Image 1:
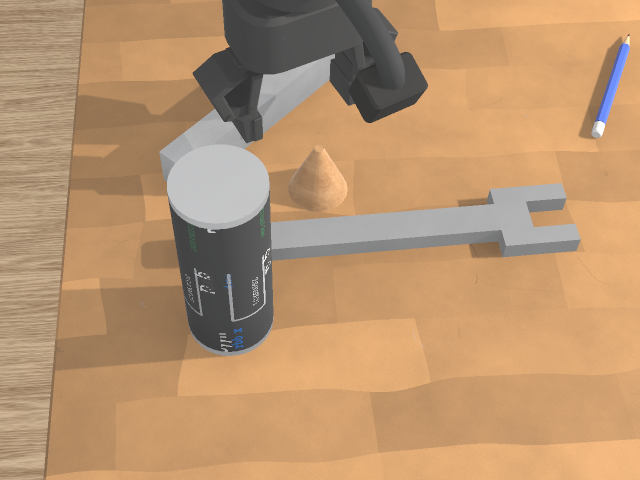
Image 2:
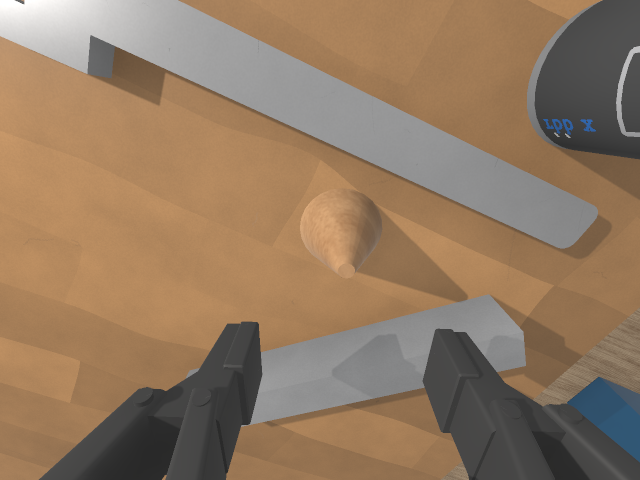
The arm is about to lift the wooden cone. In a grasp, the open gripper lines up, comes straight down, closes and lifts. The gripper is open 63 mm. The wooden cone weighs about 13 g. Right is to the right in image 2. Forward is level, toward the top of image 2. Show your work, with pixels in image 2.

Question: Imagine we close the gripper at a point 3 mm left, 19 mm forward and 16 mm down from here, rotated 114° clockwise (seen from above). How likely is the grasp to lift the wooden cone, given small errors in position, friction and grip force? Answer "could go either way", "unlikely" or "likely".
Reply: Open fingertips: (304, 340) and (376, 220)
Their height above the table: 35 mm
Way in: clear.
The fingers overlap it by 7 mm from their tips.
Width at the pads: 11 mm
Once gripped, the pads press on it about 25° from head-on.
Weight: about 13 g
Center of mass: (342, 238), 0 mm horizontally from the middle of where it's gripped
The pads can hold that.
Answer: likely
